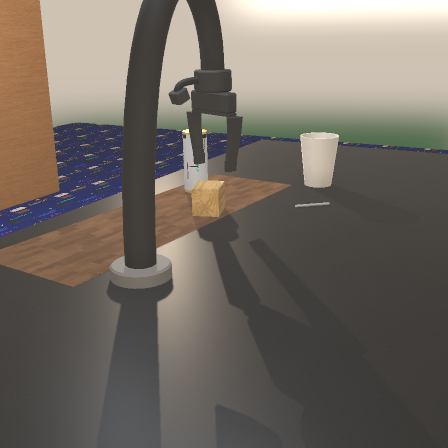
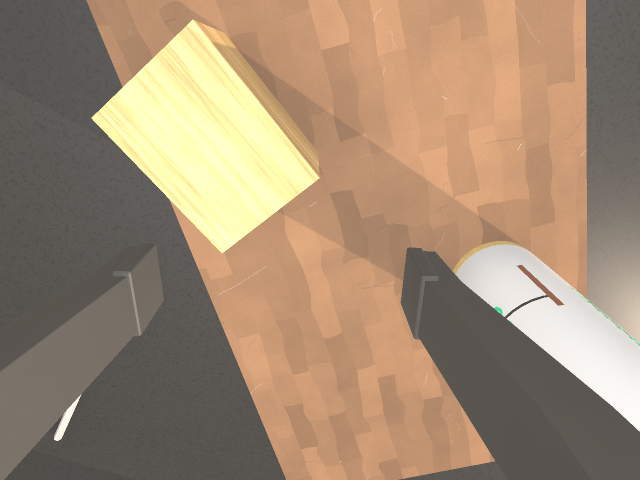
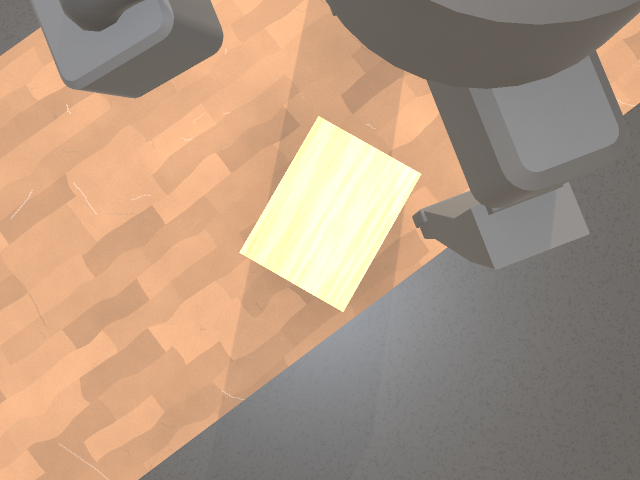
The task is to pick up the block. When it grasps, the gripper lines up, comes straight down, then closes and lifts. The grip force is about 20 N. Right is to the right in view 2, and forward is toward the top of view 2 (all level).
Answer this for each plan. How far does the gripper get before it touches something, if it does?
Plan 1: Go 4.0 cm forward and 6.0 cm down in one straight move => About 2.9 cm
